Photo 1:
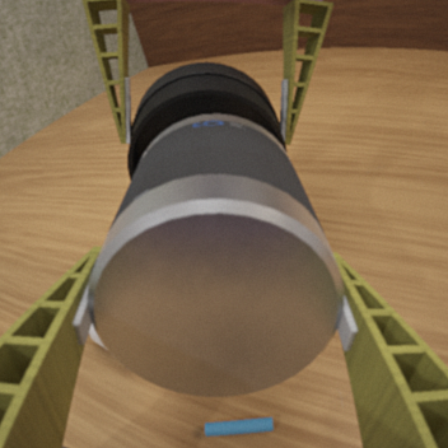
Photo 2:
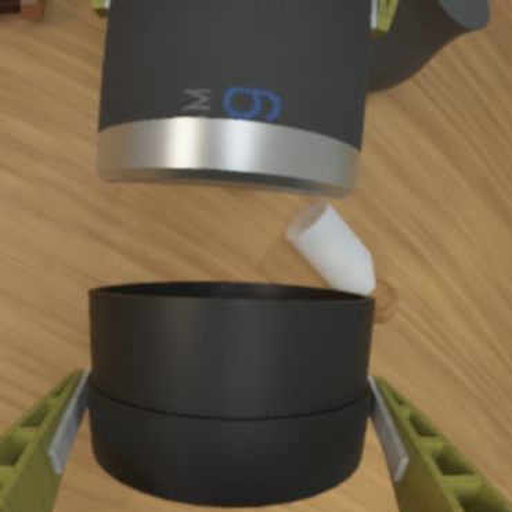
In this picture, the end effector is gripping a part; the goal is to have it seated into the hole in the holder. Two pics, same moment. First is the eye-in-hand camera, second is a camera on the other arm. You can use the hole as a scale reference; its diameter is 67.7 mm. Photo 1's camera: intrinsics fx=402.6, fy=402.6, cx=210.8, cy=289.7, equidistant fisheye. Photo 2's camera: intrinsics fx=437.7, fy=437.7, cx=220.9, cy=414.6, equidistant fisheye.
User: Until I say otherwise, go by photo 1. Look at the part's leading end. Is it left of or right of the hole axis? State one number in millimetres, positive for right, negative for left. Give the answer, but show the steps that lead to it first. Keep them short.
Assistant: Leading end at (215, 190), hole at (207, 165)
Gap along the axis ≈ 25.9 mm
Pushed straight in, it lands at (212, 159)
Its miss has a component of 5.6 px right
Scale that way ≈ 2.26 px/mm
Offset = 5.6 / 2.26 = 2.5 mm
=> +2.5

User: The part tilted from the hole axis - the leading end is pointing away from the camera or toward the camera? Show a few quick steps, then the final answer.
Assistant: If it were straight, the part would be seen about 33° from end-on
It's seen about 24° from end-on
Its back end leans 33 - 24 = 9° toward the camera, so its leading end points away from the camera
=> Away

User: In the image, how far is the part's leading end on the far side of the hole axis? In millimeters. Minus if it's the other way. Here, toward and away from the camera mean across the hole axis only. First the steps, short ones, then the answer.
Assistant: Photo 1: leading end at (215, 190), hole at (207, 165)
Photo 2: leading end at (225, 185), hole at (231, 287)
Let g be the gap along the axis, d the offset away from photo 1's camera, and s the offset to the right in photo 1
s ≈ 2.5 mm
In photo 1 it looks 9.9 mm out along the axis: 0.49 g + 0.87 d - 0.01 s = 9.9
In photo 2 it looks 25.6 mm out along the axis: 1.0 g + 0.06 d - 0.01 s = 25.6
Solving: g = 25.8 mm, d = -3.1 mm
=> -3.1

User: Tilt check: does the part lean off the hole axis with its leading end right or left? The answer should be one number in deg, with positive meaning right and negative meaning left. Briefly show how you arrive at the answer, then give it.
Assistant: Leading end at (215, 190)
50 mm back along its center line: (215, 263)
If it were straight, that would be at (223, 282)
The difference has a component of 6.5 px left
At about 3.44 px/mm, that's 6.5 / 3.44 = 1.9 mm
Its back end leans asin(1.9 / 50) = 2° that way, so its leading end points right
=> +2
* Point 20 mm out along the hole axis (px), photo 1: (209, 189)
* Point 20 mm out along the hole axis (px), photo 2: (234, 210)
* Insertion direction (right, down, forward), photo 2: [-0.02, 0.94, 0.34]
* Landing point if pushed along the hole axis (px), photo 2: (223, 288)

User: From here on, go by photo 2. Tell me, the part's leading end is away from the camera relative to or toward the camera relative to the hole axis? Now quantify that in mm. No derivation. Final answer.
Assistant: Toward, 3.3 mm

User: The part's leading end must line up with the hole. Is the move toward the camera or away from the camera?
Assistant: Away

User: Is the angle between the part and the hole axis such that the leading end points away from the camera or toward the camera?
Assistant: Away
